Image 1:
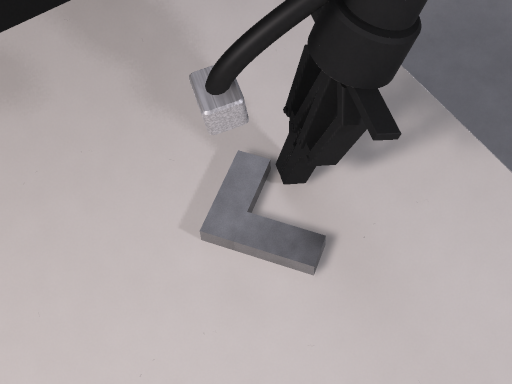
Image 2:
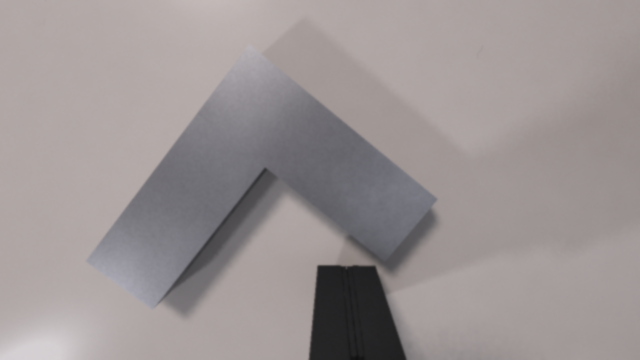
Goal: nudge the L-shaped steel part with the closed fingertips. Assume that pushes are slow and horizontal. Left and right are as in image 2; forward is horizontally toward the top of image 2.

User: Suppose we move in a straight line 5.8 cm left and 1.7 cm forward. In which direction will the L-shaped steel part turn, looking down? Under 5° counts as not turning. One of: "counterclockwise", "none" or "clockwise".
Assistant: clockwise
